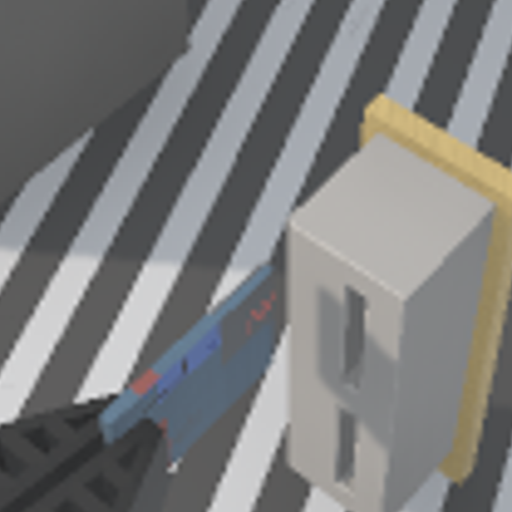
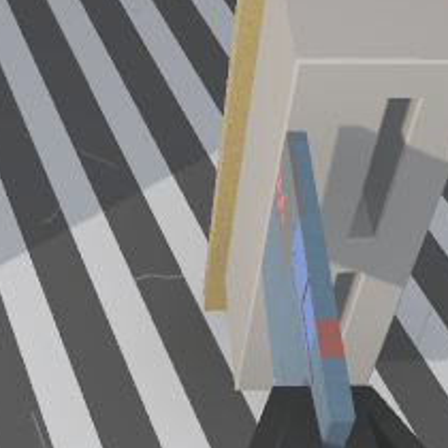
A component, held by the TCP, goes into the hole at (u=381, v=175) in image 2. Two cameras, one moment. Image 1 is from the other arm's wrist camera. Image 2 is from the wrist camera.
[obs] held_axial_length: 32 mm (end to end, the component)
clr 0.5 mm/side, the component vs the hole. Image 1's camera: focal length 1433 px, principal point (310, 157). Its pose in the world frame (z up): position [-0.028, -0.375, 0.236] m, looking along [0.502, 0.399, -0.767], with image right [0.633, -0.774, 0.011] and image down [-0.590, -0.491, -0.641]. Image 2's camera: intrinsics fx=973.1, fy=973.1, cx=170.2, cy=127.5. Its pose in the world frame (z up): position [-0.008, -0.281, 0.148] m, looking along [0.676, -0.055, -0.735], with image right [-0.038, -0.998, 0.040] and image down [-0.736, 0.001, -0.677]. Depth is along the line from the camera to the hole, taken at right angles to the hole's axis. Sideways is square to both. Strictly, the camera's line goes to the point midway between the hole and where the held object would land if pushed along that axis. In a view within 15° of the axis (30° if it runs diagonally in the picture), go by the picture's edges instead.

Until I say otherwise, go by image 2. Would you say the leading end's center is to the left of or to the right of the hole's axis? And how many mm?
left, 12 mm
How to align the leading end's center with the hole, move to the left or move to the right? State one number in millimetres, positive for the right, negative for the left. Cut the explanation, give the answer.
12
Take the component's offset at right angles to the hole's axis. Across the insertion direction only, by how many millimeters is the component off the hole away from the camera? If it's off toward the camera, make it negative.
-4 mm
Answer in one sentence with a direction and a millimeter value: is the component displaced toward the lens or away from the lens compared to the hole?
It is displaced 4 mm toward the lens.
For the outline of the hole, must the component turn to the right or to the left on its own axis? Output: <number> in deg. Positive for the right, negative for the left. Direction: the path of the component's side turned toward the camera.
0.0
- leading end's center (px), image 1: (269, 313)
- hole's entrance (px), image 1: (352, 342)
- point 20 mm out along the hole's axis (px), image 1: (261, 438)
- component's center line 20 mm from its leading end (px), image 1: (174, 406)
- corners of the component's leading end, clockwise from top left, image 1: (262, 261), (274, 269), (274, 362), (264, 354)
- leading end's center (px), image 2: (281, 202)
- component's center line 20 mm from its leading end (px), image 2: (303, 362)
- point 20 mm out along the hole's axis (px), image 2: (417, 326)
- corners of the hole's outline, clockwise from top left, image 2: (390, 100), (419, 100), (374, 239), (349, 240)
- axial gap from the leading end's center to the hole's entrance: 4 mm
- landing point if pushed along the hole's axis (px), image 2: (277, 174)
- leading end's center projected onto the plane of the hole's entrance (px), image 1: (287, 295)
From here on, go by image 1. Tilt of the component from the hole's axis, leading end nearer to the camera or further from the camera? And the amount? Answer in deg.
further, 0.3°
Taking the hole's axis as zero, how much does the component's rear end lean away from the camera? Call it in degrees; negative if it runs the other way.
-0.3
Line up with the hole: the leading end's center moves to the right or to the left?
right
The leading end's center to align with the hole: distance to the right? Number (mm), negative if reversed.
11
